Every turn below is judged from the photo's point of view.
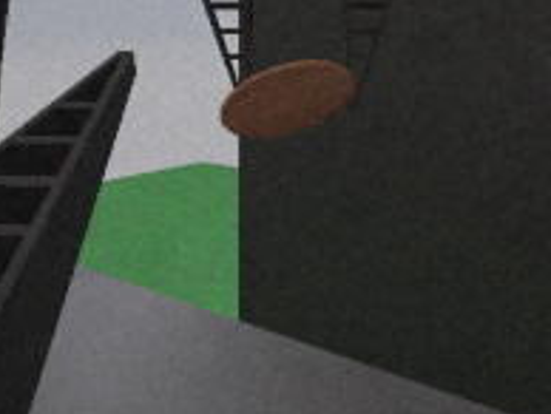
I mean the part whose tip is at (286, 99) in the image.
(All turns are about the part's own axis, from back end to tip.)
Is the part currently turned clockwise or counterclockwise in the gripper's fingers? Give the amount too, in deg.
Counterclockwise, 16.6°
